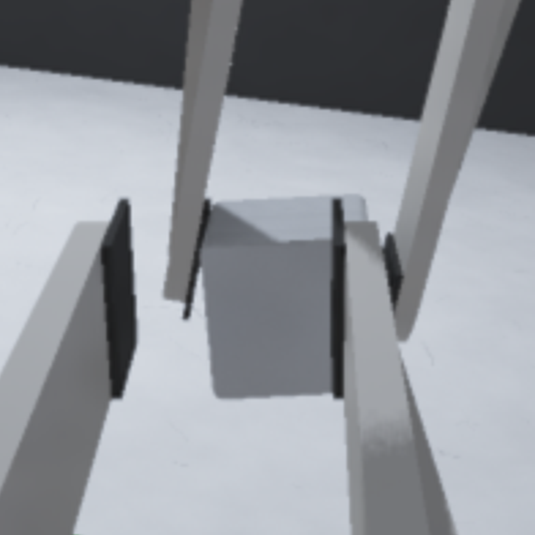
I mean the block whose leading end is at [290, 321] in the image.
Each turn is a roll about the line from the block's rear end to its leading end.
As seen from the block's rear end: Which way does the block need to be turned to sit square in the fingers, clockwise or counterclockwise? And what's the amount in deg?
counterclockwise, 15°
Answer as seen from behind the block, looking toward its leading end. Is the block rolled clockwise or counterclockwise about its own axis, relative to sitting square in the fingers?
clockwise
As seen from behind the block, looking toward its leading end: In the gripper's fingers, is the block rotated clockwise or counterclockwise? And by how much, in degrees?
clockwise, 15°
